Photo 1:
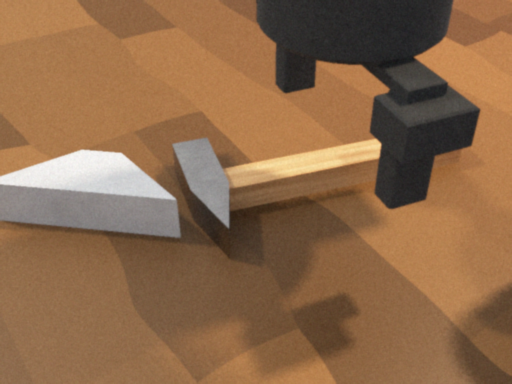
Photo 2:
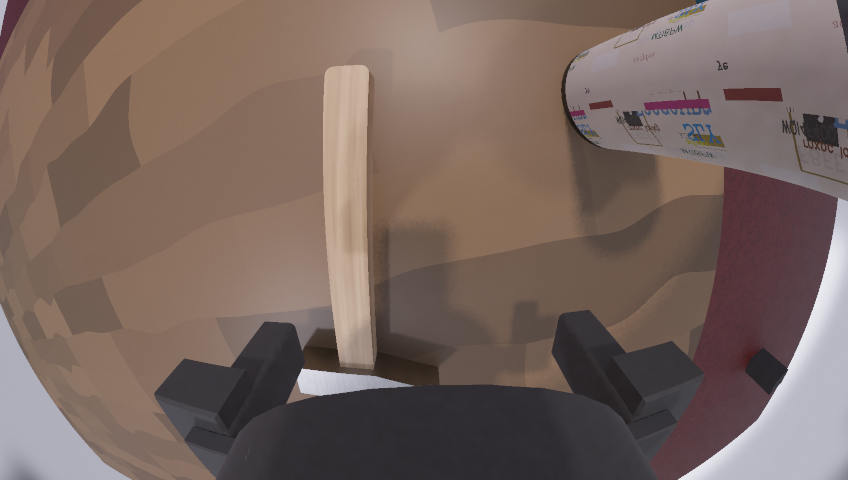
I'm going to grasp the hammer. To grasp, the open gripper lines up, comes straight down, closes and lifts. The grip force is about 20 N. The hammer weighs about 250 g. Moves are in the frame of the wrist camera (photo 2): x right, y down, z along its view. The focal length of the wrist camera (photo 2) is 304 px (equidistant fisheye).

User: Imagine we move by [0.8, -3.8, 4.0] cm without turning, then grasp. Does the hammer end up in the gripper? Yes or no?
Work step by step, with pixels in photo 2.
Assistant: Open fingertips: [345, 239] and [540, 232]
Their height above the table: 0.8 cm
Way in: a finger hits the hammer at [343, 262].
Answer: No
